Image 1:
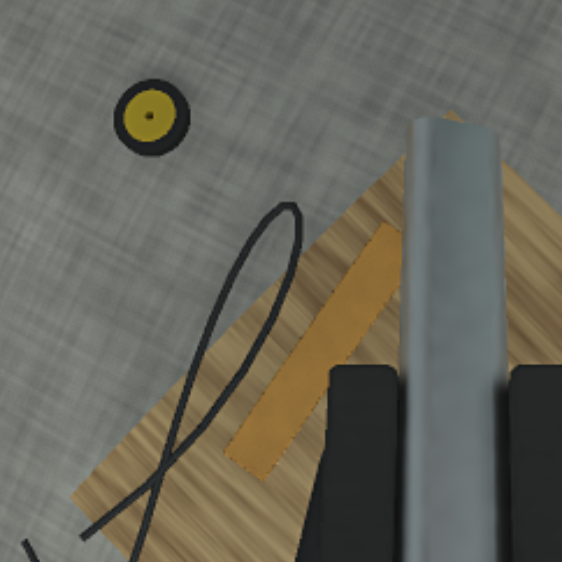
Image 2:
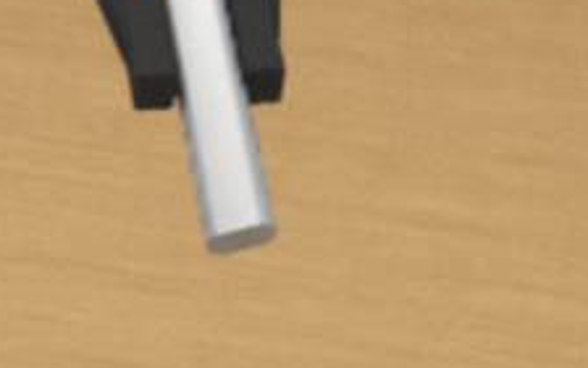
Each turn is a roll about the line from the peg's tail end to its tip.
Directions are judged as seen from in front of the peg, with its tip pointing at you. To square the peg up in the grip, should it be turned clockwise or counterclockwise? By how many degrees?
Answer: 18° clockwise
